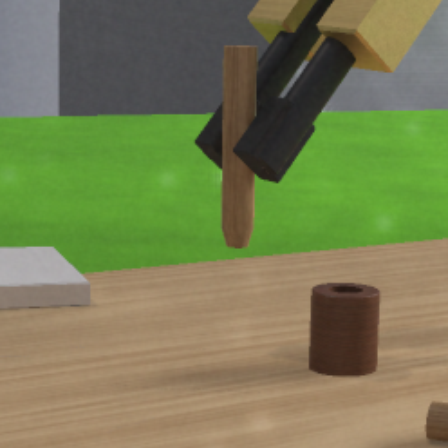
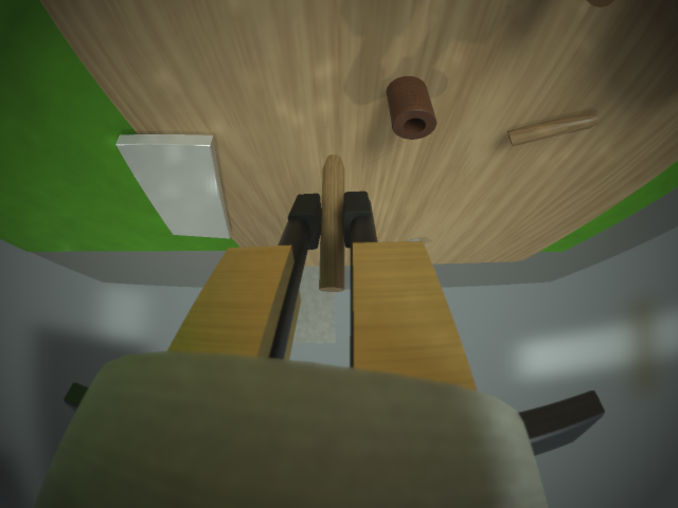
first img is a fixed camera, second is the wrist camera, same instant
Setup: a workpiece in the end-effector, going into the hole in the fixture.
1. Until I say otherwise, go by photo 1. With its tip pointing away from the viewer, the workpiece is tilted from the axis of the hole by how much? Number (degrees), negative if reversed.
-1.0
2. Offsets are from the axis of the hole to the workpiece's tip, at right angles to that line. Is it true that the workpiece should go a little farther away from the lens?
No
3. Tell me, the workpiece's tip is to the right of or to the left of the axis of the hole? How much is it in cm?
3.29 cm left
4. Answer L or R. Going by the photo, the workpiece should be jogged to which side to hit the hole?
R
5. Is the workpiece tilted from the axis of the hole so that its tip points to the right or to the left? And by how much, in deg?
0.6° right
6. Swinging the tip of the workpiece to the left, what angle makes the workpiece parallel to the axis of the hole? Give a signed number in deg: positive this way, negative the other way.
0.6
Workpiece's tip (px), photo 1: (237, 246)
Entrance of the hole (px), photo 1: (345, 289)
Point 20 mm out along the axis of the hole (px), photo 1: (348, 223)
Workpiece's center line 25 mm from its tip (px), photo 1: (238, 165)
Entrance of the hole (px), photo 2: (414, 125)
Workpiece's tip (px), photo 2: (334, 158)
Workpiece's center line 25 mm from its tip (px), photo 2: (333, 205)
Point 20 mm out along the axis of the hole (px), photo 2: (421, 161)
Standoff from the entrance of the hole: 0.80 cm
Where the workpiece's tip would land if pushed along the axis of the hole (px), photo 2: (333, 145)
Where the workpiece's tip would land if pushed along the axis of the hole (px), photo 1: (236, 271)
